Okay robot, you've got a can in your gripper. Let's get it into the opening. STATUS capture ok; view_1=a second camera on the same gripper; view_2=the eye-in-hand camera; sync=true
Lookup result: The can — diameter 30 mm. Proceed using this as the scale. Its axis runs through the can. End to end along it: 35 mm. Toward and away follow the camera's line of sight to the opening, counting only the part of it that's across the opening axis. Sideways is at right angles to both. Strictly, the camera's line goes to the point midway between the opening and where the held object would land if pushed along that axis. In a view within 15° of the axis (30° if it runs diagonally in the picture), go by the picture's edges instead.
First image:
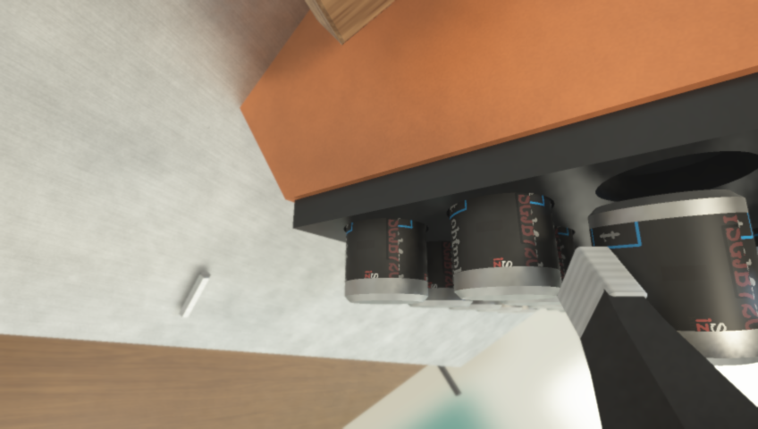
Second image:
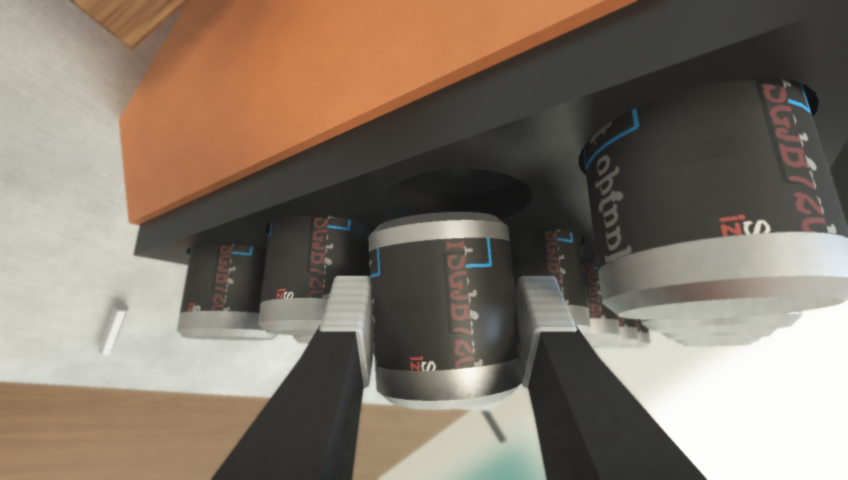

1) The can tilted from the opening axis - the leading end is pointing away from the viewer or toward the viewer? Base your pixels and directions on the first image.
toward
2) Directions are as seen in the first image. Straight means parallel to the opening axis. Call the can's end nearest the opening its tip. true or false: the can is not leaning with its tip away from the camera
true
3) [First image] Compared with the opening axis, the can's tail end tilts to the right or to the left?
left
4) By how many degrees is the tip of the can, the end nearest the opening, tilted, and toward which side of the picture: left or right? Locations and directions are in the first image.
3° to the right
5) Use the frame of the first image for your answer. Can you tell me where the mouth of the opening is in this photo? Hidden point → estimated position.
(670,180)
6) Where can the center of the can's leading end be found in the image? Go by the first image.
(656,201)
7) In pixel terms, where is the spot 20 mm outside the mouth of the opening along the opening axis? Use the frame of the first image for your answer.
(689,260)
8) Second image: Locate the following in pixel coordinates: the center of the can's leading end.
(437,225)
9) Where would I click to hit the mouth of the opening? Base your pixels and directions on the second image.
(457,202)
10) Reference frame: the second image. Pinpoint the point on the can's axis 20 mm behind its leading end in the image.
(444,318)
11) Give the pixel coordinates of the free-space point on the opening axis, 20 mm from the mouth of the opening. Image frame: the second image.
(459,292)
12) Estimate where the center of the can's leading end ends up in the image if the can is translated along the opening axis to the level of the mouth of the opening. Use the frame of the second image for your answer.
(437,202)
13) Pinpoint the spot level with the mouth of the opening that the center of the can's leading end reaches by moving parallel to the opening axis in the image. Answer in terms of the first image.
(651,180)
